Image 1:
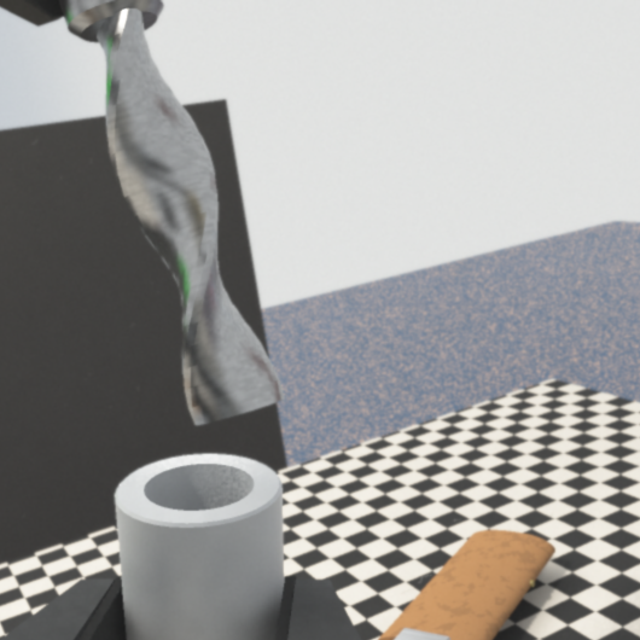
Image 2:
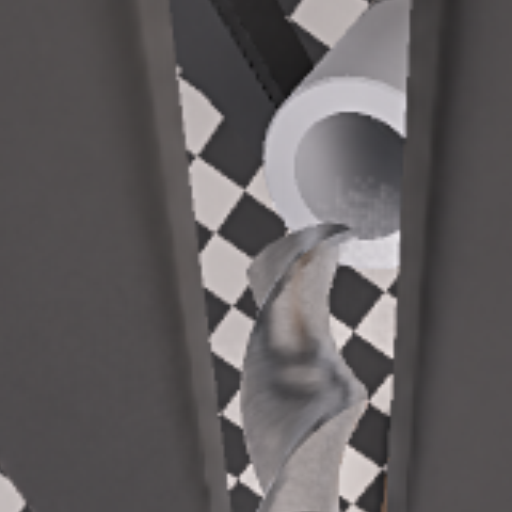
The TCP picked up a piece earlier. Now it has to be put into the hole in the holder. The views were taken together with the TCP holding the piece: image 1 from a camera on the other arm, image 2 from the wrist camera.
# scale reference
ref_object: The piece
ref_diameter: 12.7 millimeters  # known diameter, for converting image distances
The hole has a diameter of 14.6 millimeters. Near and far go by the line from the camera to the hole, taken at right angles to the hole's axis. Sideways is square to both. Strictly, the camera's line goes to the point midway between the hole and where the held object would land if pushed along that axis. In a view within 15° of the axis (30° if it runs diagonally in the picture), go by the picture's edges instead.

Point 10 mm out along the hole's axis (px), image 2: (327, 217)
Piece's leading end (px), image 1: (240, 411)
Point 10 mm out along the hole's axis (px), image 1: (195, 415)
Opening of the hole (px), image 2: (357, 177)
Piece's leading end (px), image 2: (299, 255)
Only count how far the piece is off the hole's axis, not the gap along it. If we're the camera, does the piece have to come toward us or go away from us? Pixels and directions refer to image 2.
toward us
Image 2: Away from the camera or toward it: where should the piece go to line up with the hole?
Toward it
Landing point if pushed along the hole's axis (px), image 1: (242, 476)
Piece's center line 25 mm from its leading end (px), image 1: (183, 231)
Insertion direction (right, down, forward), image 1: [0.00, 0.95, 0.30]
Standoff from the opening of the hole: 9.4 mm
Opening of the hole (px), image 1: (199, 485)
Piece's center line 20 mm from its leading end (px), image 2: (303, 359)
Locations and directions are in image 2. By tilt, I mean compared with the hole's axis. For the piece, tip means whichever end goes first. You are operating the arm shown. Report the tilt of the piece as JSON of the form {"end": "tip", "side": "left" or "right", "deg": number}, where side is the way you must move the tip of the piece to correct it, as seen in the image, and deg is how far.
{"end": "tip", "side": "right", "deg": 19}
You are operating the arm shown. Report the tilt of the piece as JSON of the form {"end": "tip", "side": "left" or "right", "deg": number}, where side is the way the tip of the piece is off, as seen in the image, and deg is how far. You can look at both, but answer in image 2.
{"end": "tip", "side": "left", "deg": 19}
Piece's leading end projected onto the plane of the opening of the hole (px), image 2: (328, 217)
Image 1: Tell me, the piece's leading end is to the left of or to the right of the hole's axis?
Right
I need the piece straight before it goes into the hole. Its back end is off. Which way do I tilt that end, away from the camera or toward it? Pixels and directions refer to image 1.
Toward the camera.
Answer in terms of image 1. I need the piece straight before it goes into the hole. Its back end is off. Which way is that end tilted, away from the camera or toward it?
Away from the camera.
